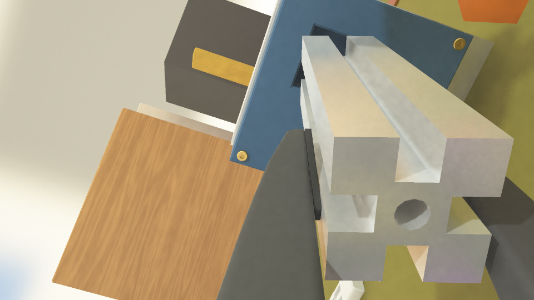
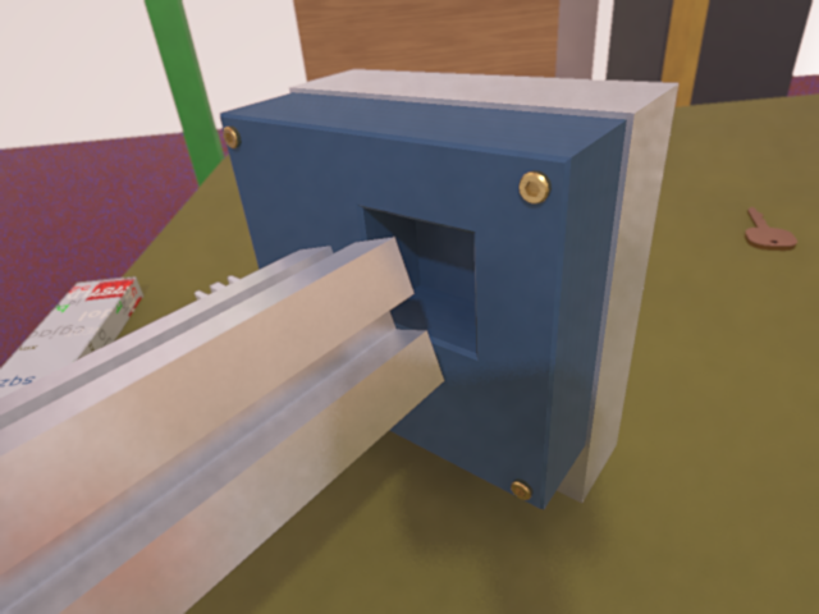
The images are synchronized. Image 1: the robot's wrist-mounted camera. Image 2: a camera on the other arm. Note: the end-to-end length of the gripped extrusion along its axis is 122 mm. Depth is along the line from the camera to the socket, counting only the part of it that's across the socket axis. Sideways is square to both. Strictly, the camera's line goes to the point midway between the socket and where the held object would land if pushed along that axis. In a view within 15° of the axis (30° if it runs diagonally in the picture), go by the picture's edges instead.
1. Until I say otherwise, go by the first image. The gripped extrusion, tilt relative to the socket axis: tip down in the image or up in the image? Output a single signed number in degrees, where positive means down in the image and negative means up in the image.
-1.1
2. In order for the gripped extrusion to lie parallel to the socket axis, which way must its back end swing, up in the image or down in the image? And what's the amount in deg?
1.1 degrees up
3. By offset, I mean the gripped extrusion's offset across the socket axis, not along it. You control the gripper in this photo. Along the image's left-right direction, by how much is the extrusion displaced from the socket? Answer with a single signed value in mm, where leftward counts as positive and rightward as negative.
+1.7 mm
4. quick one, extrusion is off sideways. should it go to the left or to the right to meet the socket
to the right
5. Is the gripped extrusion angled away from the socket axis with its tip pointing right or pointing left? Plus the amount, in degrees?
1.3 degrees right
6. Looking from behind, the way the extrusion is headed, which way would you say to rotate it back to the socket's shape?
Clockwise.
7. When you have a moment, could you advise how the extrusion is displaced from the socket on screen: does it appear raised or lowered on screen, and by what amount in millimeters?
Raised, 1.7 mm
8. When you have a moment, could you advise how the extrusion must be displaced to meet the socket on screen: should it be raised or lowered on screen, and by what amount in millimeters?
Lowered, 1.7 mm
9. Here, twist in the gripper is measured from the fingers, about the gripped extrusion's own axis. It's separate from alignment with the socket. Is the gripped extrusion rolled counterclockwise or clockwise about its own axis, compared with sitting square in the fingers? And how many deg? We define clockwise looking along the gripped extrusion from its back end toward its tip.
0.0 degrees
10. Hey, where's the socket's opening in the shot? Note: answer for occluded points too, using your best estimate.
(333, 67)
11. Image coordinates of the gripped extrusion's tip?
(335, 70)
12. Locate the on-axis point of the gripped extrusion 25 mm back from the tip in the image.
(342, 84)
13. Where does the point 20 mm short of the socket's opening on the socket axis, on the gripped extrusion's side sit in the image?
(339, 75)
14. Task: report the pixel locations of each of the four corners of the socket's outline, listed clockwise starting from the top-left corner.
(315, 25), (375, 46), (350, 105), (292, 86)
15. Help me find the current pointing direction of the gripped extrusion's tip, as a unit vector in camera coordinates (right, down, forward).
[0.03, -0.38, 0.92]
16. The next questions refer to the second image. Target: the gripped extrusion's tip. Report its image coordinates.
(367, 312)
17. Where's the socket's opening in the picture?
(416, 282)
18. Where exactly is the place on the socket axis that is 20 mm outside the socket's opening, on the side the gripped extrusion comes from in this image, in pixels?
(358, 324)
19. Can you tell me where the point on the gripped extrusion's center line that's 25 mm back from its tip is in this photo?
(272, 375)
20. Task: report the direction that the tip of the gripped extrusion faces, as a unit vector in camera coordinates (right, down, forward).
[0.63, -0.44, 0.63]
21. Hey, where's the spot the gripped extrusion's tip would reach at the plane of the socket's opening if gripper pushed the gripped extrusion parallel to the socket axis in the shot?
(419, 275)
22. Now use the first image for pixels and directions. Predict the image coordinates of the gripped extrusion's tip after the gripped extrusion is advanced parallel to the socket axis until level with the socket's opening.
(330, 63)
